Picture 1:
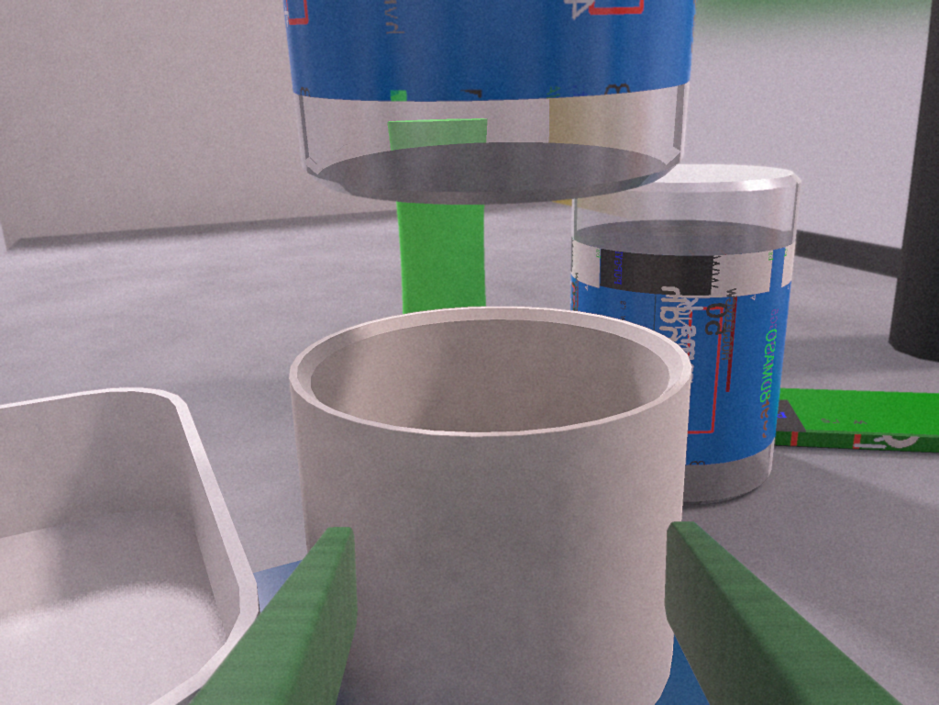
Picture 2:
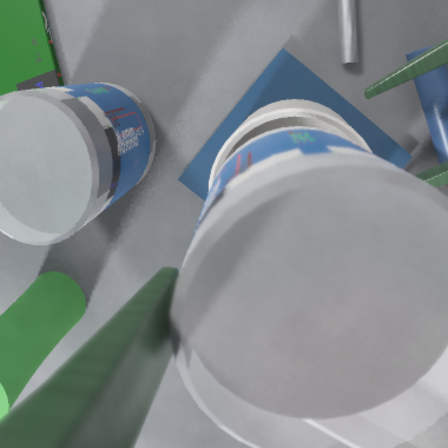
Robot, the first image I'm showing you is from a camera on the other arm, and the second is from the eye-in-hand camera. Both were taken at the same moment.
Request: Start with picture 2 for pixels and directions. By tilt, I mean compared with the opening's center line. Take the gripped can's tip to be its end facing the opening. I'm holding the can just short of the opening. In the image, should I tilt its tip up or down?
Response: Up
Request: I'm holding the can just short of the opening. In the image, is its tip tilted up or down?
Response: Down
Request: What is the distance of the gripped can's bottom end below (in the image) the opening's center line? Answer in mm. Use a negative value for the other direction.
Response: -1.2
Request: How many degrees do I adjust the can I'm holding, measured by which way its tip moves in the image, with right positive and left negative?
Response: 4.8°
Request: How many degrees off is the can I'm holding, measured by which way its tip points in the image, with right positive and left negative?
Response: -4.8°
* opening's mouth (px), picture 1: [488, 355]
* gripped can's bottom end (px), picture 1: [491, 167]
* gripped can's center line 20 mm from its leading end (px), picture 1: [488, 30]
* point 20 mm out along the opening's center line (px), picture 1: [486, 239]
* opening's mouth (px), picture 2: [295, 196]
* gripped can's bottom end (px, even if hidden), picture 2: [297, 216]
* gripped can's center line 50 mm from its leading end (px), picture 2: [317, 270]
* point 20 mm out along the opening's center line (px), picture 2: [296, 210]
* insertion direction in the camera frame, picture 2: [-0.03, -0.16, 0.99]
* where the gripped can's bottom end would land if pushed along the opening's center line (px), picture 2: [296, 193]
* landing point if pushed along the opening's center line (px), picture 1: [494, 357]
